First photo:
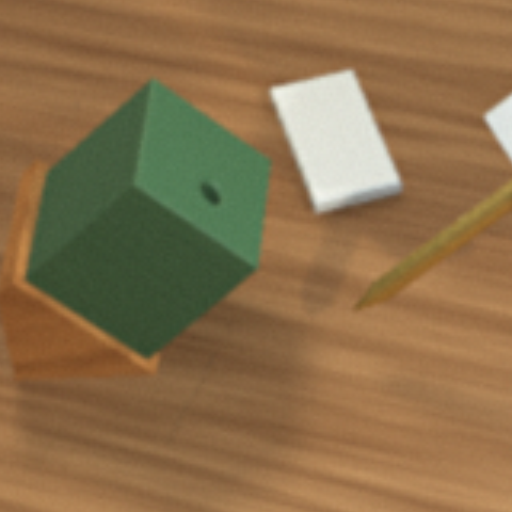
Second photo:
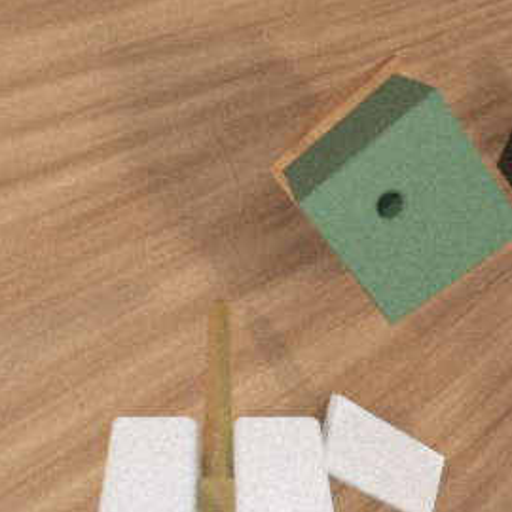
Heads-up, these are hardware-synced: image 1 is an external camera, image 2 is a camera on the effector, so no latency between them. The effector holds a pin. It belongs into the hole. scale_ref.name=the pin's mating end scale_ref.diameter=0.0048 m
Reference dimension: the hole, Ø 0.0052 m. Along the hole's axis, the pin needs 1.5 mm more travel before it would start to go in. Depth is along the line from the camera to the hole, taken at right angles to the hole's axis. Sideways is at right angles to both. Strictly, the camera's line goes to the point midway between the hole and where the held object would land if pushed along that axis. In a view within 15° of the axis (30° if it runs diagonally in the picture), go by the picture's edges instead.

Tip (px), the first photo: (354, 310)
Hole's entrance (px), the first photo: (212, 191)
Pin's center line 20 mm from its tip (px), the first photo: (428, 256)
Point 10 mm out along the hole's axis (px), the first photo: (244, 164)
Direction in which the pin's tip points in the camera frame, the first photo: [-0.76, 0.55, 0.34]
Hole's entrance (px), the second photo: (390, 206)
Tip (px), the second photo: (219, 297)
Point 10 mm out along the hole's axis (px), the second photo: (402, 219)
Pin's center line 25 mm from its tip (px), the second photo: (219, 365)
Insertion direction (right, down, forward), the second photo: [0.01, -0.52, 0.85]
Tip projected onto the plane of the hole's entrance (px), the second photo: (219, 295)
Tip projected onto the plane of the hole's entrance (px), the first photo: (349, 314)

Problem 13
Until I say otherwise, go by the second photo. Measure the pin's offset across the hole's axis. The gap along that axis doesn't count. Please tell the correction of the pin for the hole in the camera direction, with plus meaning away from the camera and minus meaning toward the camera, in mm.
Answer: -3.9 mm

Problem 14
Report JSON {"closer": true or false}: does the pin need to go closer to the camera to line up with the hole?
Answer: {"closer": true}

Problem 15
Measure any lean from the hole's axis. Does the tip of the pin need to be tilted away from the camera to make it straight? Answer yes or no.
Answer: yes

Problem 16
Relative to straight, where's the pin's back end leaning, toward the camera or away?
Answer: It's leaning away from the camera.
